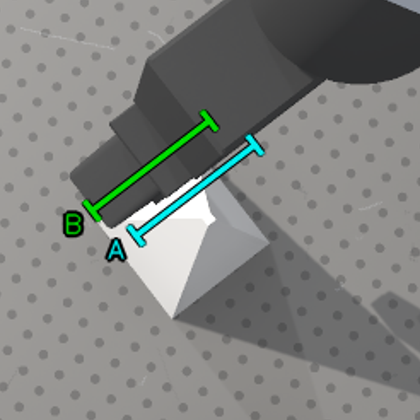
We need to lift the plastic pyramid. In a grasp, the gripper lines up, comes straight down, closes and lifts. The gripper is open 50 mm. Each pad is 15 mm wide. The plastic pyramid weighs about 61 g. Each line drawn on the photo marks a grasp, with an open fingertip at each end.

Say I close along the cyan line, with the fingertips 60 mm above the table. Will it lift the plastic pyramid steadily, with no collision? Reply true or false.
true
